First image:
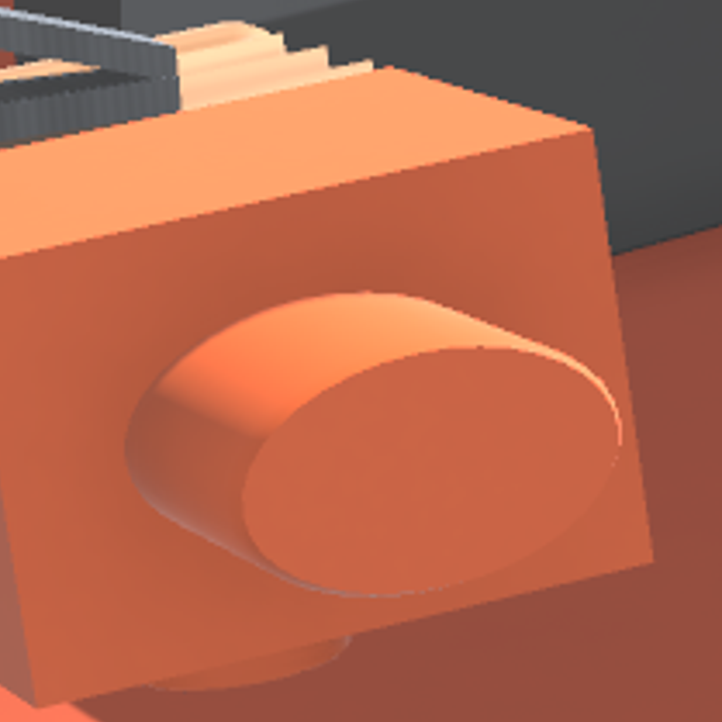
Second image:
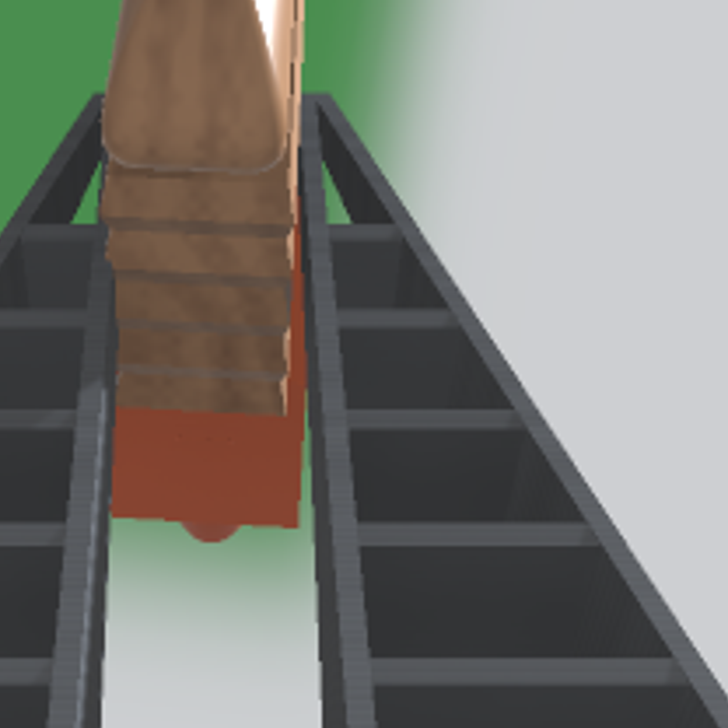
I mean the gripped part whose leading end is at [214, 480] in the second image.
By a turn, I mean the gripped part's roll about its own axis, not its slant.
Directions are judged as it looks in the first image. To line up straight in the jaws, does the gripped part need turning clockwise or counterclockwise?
clockwise
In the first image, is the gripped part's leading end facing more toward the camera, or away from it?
toward
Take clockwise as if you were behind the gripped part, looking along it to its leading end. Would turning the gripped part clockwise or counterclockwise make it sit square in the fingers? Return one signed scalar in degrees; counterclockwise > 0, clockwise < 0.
4
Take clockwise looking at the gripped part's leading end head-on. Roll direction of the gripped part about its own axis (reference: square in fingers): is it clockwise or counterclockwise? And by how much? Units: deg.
counterclockwise, 4°
